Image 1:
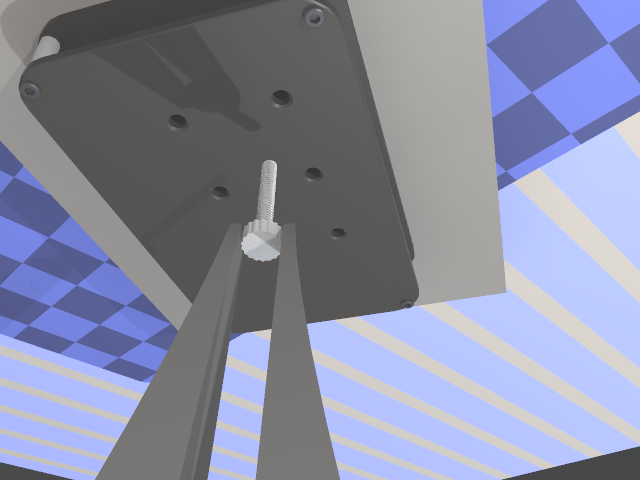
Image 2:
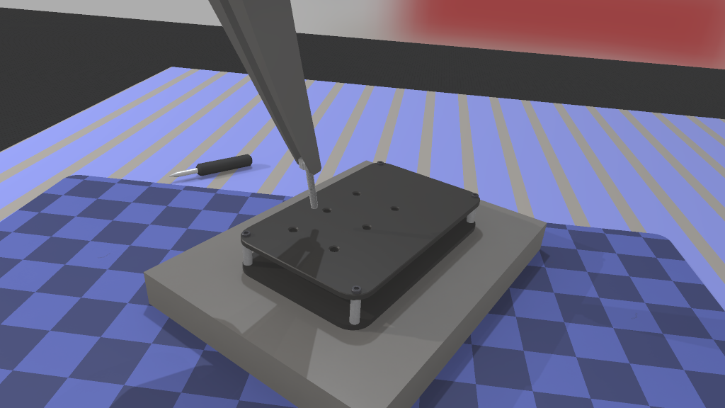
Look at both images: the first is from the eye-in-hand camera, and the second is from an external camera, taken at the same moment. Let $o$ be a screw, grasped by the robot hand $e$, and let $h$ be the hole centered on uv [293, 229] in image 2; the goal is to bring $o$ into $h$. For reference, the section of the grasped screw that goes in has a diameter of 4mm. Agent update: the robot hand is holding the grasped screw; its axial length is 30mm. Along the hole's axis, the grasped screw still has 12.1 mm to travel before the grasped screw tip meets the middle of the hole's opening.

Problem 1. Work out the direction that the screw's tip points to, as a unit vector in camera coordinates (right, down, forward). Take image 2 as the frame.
[0.07, 0.83, 0.56]

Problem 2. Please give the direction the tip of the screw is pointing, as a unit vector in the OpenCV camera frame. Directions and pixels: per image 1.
[0.00, -0.68, 0.73]

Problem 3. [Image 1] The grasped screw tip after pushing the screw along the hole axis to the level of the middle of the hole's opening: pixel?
[271, 133]

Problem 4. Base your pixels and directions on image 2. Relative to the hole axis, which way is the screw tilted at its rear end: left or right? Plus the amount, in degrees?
Left, 8°

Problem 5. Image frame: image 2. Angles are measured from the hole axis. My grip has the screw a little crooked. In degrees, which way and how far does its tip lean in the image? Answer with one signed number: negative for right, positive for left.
-8°

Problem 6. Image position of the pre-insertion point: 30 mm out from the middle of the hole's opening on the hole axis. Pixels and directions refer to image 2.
[292, 180]

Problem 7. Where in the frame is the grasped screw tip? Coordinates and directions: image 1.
[269, 165]

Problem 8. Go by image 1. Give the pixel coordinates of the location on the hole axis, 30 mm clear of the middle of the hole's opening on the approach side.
[276, 185]

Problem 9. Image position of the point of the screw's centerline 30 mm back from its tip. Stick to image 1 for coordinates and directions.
[262, 245]

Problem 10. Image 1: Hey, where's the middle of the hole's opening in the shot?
[281, 99]

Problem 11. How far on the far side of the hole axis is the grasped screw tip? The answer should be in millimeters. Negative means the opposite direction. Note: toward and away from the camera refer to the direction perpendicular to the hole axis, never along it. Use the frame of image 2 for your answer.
3.6

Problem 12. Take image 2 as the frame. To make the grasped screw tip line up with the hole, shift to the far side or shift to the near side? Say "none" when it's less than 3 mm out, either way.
Near side

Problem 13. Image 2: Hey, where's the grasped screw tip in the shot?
[314, 207]

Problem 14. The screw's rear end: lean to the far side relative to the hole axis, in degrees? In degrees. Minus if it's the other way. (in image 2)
-5

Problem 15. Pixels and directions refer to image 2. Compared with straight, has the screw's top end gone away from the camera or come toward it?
Toward

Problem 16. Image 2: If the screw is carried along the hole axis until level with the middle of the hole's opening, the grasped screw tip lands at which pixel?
[314, 225]

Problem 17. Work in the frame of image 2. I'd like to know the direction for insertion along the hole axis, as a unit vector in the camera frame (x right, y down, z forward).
[-0.06, 0.88, 0.48]
